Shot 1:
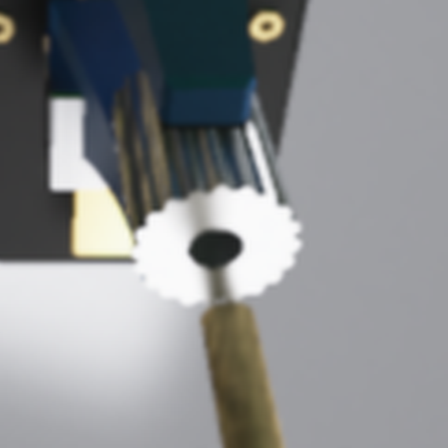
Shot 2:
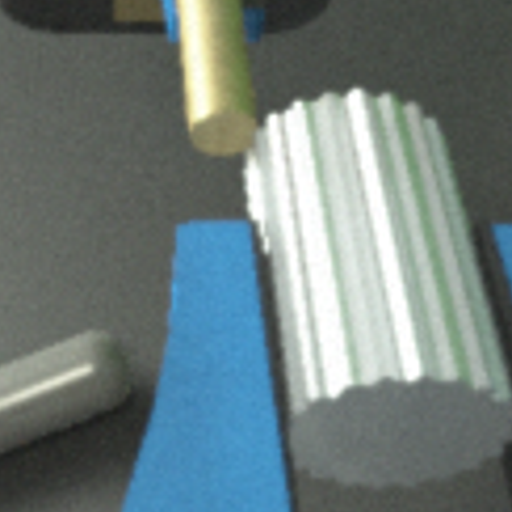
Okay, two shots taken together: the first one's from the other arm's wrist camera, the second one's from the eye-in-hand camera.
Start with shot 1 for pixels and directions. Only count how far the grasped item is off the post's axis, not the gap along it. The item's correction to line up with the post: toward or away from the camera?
Away
